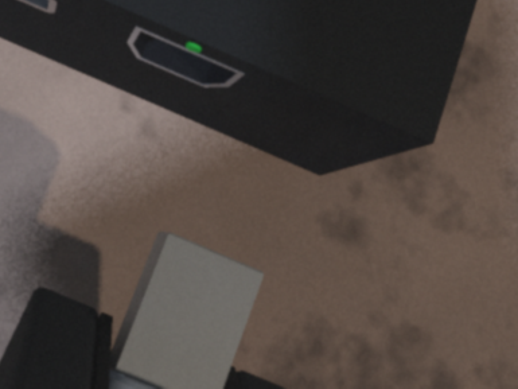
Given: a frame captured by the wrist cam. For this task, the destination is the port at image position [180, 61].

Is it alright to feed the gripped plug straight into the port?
Not yet. Tilt the gripped plug's rear end 3° closer to the camera, pivoting on its leading end. Twist it 3° counterclockwise, as seen from its rear end. Move the gripped plug 0.012 m left and 0.002 m closer to the camera. Then guide it straight in.
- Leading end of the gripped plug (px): (206, 250)
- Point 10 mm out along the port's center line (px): (153, 129)
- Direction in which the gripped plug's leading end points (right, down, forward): [0.38, -0.90, 0.22]
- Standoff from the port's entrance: 0.022 m
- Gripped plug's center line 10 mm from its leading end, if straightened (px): (178, 325)
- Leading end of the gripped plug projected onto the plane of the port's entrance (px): (262, 98)
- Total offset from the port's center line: 0.012 m
